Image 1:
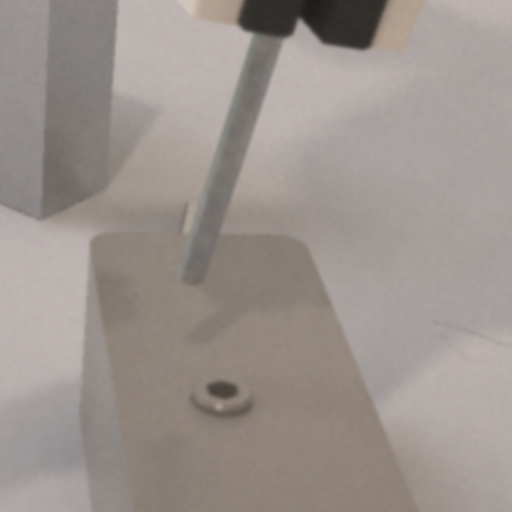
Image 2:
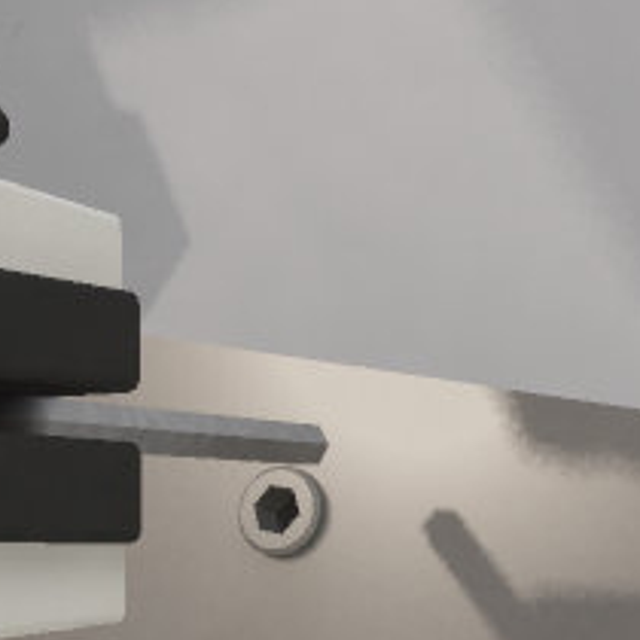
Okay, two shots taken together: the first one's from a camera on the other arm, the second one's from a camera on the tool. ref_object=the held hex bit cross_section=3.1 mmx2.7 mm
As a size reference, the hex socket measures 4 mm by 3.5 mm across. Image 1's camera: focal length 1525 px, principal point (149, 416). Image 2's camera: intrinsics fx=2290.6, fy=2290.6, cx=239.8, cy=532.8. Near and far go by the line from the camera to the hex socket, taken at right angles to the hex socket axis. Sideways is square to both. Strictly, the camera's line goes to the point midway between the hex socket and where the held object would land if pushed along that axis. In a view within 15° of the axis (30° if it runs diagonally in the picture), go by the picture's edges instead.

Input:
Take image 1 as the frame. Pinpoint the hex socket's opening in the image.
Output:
(222, 390)

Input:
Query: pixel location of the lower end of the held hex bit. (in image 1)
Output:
(189, 279)

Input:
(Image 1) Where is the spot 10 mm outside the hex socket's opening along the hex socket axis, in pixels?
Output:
(232, 310)

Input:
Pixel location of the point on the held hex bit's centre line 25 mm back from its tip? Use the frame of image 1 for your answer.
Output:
(258, 67)

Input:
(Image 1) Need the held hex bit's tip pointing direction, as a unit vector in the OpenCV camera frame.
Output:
[-0.26, 0.80, 0.53]

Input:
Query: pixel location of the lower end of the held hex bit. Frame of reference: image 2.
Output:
(310, 445)

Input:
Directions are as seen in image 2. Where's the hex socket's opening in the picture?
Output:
(276, 509)

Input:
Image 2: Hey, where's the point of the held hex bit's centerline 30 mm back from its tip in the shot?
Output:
(53, 423)

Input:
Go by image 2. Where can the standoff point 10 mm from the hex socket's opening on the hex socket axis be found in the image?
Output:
(211, 480)

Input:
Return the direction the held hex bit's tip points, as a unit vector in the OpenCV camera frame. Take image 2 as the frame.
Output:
[0.52, 0.01, 0.85]

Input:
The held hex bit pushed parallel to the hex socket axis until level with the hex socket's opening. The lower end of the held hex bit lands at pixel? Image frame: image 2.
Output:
(370, 475)

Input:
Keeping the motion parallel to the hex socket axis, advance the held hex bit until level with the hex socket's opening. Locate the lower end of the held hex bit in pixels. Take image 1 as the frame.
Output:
(181, 356)

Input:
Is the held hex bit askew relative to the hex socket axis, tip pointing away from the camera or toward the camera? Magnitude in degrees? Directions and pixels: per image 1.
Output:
Toward, 1°

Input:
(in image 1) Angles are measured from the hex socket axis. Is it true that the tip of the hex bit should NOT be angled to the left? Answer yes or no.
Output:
yes

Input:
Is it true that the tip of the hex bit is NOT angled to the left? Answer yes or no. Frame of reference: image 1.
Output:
no

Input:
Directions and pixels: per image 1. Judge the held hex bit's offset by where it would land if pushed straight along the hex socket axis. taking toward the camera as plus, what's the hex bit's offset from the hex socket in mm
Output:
-6.1 mm

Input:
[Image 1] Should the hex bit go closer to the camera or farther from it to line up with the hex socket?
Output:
Closer

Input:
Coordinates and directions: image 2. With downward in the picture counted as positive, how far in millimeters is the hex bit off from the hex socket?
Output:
-5.2 mm

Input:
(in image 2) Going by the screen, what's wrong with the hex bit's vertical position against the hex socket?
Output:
It's high
